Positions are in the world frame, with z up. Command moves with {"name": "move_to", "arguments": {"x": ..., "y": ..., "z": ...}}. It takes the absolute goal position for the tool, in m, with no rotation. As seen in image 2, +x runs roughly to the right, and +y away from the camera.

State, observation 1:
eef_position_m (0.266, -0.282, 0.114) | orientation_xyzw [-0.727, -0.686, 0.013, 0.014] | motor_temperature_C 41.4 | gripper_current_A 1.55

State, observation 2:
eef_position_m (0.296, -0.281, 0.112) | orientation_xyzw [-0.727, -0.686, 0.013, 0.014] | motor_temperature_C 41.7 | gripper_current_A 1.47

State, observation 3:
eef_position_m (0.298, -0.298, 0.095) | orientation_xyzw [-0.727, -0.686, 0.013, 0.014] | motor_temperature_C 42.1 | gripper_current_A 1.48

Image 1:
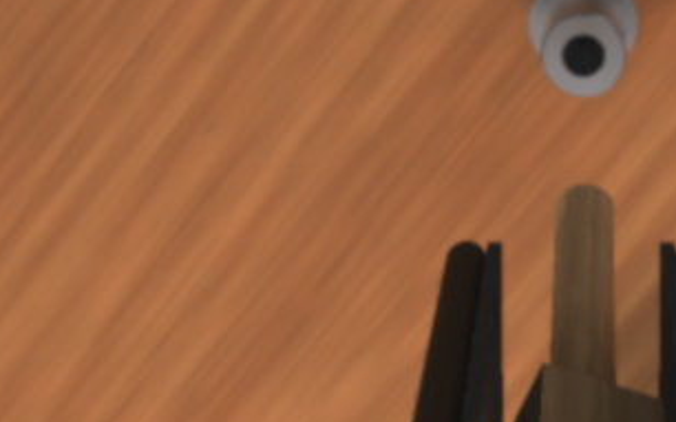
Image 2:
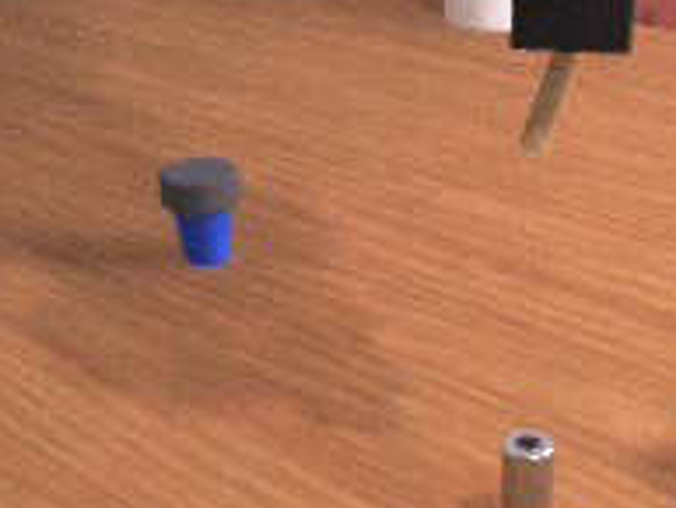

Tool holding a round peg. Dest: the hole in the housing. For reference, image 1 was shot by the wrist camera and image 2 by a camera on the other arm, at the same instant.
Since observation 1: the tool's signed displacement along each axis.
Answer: (0.032, -0.016, -0.019)
